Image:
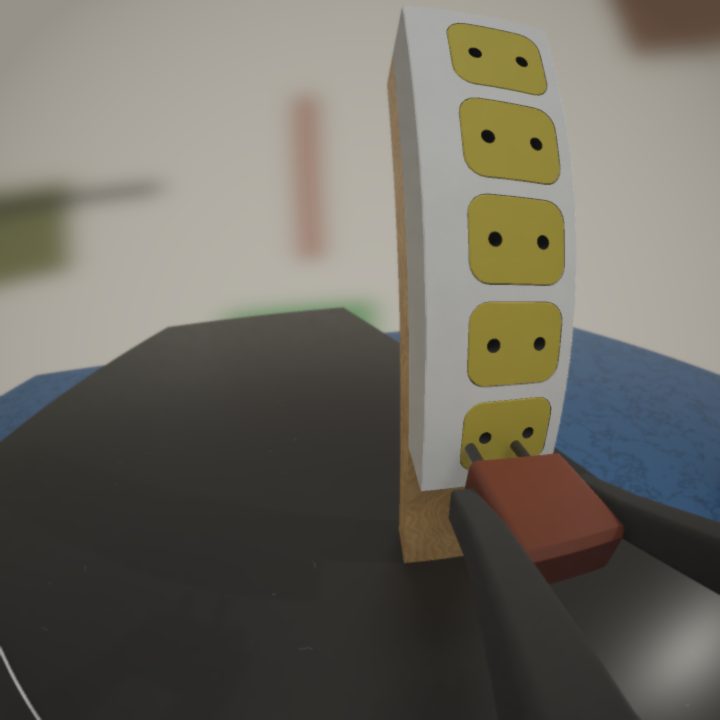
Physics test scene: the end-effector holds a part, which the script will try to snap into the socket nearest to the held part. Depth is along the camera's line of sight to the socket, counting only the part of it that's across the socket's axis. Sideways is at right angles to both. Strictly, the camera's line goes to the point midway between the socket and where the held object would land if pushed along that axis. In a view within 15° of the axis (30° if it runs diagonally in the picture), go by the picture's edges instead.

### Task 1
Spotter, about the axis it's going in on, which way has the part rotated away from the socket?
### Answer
Clockwise
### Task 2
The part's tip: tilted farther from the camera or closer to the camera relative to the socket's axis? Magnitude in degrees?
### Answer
0°
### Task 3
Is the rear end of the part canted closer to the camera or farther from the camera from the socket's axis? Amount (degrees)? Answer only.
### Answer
0°
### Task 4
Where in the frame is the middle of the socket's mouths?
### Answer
[507, 435]
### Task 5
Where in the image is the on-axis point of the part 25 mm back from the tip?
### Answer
[519, 484]
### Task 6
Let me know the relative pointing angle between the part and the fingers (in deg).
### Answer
16
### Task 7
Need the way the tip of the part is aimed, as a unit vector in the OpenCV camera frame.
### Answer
[-0.01, -0.28, 0.96]
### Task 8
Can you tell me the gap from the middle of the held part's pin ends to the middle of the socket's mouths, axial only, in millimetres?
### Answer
4
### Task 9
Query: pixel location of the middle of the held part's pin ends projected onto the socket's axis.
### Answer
[511, 440]
